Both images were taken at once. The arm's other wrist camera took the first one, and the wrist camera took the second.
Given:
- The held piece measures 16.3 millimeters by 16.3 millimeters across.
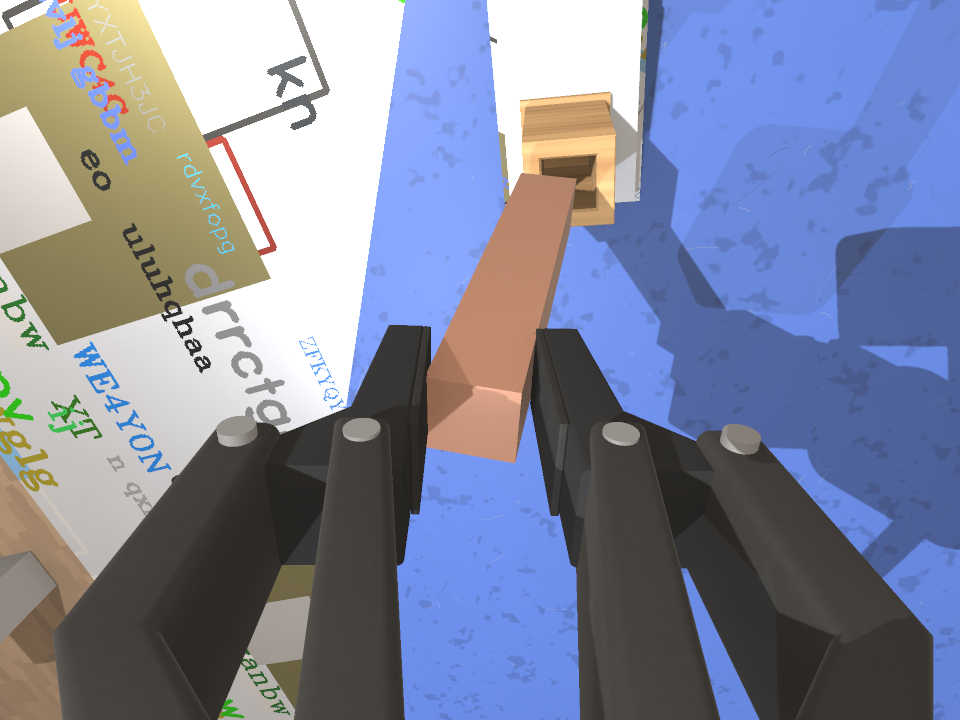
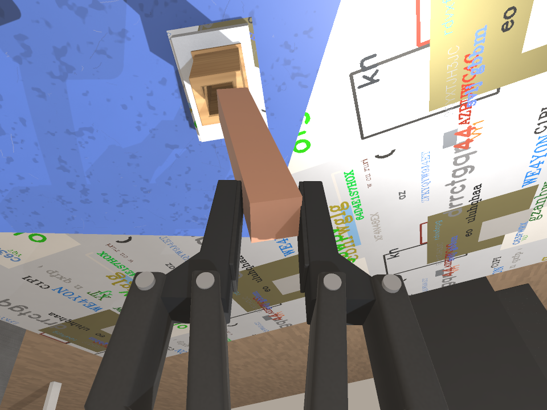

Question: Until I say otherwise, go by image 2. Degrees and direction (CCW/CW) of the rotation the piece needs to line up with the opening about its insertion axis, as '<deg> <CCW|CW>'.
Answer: 8 CCW
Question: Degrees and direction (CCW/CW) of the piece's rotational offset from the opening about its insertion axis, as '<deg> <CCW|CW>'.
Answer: 8 CW
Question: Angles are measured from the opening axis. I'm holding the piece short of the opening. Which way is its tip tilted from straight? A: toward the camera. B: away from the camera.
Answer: B
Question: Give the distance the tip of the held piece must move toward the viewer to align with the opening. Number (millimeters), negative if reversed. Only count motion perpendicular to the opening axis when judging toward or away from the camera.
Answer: -2.5
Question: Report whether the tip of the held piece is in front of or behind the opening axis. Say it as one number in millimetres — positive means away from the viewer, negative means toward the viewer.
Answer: -2.5
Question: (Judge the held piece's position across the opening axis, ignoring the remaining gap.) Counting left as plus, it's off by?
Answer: -6.9 mm
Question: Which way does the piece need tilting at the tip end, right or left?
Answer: Right
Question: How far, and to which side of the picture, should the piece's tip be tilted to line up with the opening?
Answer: 7° to the right
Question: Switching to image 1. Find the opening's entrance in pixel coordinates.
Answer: (569, 185)
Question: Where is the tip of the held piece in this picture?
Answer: (545, 202)
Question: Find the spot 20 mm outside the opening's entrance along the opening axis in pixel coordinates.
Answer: (571, 209)
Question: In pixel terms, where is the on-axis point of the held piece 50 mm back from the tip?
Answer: (518, 282)
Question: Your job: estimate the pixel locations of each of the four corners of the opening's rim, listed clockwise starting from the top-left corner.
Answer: (541, 160), (596, 155), (596, 208), (543, 212)
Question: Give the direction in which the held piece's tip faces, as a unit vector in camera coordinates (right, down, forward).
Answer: [0.21, -0.58, 0.78]
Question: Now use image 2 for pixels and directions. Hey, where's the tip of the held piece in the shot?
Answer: (233, 103)
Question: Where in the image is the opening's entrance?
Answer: (220, 99)
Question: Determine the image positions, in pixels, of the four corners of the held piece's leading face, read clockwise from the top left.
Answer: (216, 89), (247, 87), (248, 116), (219, 118)
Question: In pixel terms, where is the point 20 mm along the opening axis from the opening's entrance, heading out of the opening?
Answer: (219, 114)
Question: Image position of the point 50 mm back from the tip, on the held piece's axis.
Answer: (249, 147)
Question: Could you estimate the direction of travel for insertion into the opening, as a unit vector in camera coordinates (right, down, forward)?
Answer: [-0.10, -0.63, 0.77]
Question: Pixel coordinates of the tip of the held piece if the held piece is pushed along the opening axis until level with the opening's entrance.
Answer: (232, 95)
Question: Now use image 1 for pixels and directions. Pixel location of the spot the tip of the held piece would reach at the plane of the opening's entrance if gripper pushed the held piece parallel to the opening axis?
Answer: (545, 189)
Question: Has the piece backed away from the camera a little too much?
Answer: Yes
